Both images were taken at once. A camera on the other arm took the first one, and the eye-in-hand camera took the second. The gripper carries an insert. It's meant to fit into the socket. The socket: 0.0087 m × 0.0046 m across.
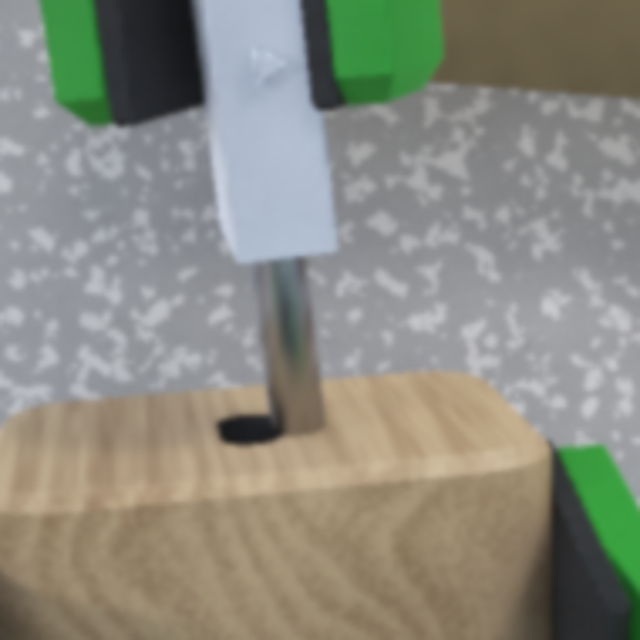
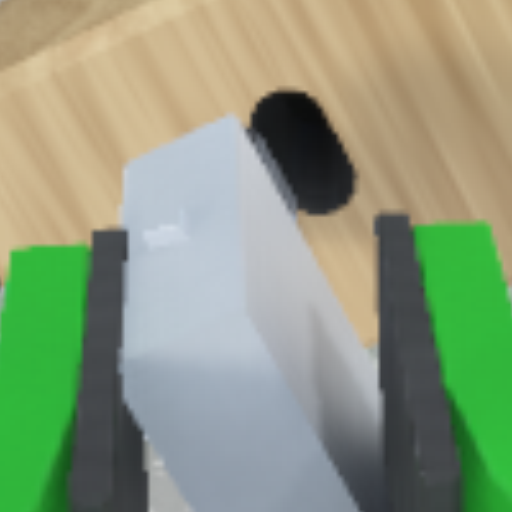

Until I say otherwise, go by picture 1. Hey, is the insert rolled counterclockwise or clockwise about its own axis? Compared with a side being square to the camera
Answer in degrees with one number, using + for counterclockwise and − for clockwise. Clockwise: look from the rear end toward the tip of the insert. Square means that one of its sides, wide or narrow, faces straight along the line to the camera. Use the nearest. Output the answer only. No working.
4.3
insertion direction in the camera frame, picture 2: [-0.05, -0.43, 0.90]
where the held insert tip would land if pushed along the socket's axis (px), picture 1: (297, 424)
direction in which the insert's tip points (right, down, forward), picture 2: [-0.10, -0.40, 0.91]
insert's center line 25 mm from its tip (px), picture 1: (256, 78)
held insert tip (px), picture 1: (297, 421)

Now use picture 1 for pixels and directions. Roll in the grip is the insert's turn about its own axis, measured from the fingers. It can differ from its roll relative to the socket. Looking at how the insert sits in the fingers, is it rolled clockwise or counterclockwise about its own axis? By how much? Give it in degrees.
counterclockwise, 23.8°
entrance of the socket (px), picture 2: (303, 152)
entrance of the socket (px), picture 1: (249, 429)
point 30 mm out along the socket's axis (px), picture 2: (299, 404)
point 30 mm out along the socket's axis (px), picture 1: (219, 9)

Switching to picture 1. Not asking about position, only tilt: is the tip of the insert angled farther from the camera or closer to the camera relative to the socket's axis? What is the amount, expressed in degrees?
farther, 0.3°
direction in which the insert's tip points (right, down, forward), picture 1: [0.10, 0.96, 0.27]
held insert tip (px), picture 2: (250, 178)
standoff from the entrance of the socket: 0 mm
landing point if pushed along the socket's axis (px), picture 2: (250, 177)
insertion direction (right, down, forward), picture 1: [0.04, 0.97, 0.26]

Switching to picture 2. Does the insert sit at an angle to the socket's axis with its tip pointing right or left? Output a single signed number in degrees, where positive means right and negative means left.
-2.8

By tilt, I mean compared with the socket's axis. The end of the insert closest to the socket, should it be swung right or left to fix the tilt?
It should be swung right.
